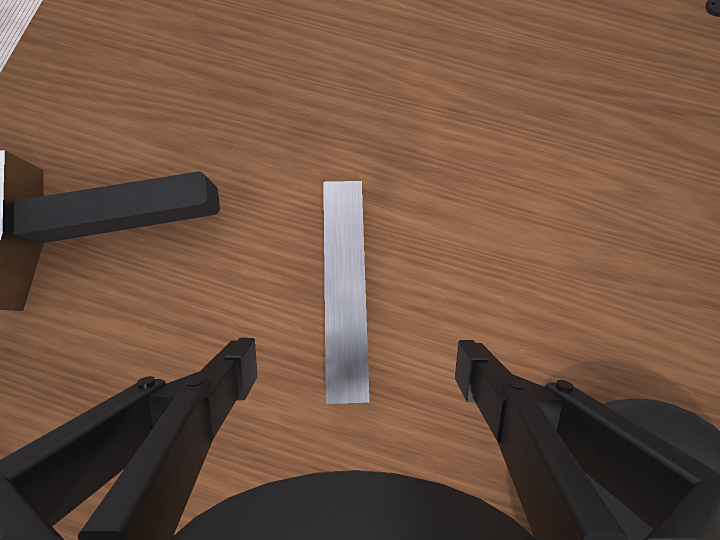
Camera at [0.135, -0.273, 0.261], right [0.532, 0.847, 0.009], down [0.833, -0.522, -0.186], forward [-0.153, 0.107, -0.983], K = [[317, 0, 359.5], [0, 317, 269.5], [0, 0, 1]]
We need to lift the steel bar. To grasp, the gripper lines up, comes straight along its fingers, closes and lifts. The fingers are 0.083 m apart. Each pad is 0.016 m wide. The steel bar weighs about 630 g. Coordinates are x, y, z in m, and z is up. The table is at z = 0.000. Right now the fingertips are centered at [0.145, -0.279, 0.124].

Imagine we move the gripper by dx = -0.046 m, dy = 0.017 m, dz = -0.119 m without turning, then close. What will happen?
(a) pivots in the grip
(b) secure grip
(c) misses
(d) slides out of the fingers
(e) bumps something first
b
